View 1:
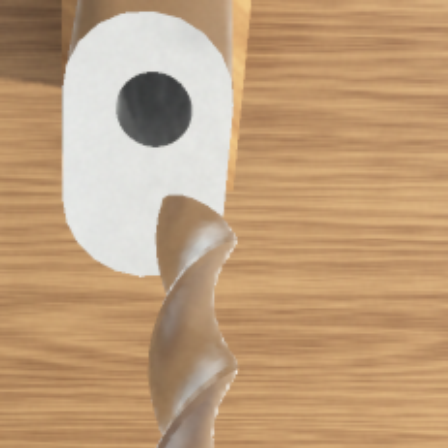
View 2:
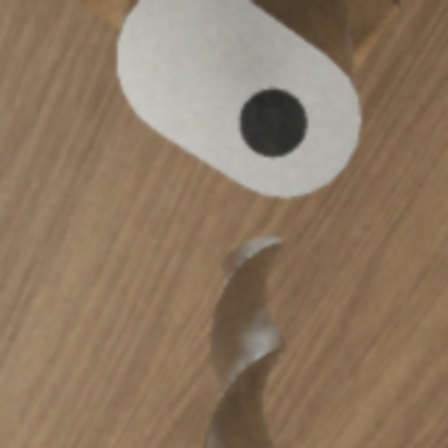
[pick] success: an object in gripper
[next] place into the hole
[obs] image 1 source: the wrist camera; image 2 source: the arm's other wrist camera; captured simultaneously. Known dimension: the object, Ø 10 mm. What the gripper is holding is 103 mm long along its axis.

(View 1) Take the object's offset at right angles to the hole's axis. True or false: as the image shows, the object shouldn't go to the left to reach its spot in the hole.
False
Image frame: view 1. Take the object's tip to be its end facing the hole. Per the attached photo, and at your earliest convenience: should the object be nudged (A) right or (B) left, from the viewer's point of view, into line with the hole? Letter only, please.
B
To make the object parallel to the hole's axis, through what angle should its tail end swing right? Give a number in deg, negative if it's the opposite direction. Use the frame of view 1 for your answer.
0
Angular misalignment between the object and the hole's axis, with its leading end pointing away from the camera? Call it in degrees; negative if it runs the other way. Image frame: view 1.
-1
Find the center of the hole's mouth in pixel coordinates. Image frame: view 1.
(154, 110)
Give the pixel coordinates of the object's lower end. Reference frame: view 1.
(197, 219)
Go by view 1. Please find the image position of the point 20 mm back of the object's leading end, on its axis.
(194, 315)
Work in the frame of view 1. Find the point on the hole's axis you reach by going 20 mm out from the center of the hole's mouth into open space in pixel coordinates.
(148, 184)
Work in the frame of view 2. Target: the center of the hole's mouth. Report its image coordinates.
(273, 123)
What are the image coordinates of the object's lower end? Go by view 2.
(252, 256)
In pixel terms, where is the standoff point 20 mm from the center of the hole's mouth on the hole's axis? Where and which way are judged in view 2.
(274, 191)
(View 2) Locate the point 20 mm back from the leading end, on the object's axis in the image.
(248, 339)
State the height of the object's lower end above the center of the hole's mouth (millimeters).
27.8
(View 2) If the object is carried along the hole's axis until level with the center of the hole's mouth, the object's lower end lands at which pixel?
(252, 158)
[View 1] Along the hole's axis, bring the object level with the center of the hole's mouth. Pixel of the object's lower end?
(200, 112)
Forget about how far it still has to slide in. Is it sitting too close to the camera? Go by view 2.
No
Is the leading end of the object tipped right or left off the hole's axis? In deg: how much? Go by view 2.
1° right
